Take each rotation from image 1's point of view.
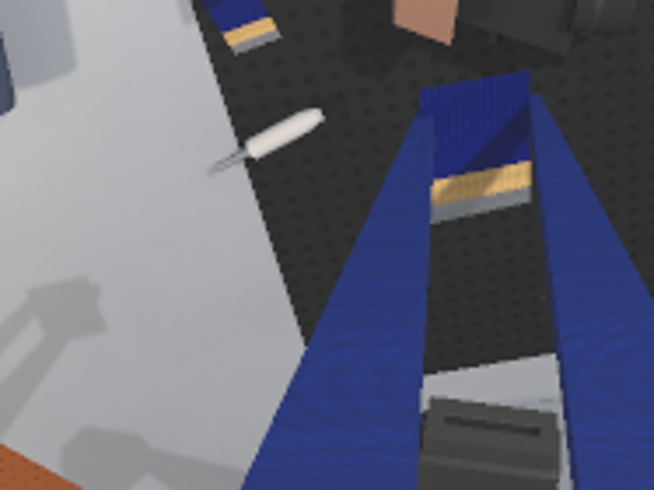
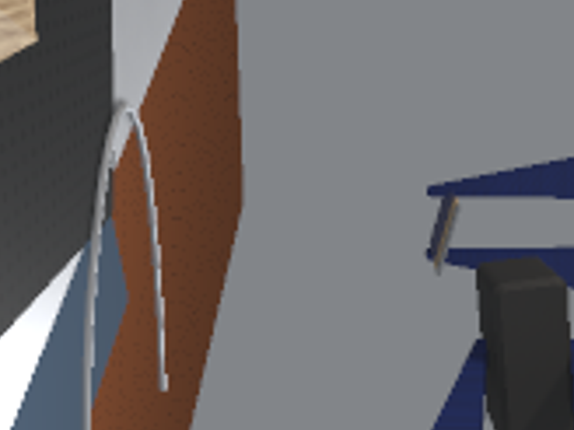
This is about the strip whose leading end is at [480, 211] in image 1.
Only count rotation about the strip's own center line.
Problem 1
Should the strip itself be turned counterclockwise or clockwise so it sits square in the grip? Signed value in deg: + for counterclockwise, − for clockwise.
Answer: -14
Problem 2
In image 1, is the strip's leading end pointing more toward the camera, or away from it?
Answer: away
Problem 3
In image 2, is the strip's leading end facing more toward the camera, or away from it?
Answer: toward
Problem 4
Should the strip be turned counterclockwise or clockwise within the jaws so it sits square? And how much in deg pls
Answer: clockwise, 14 degrees
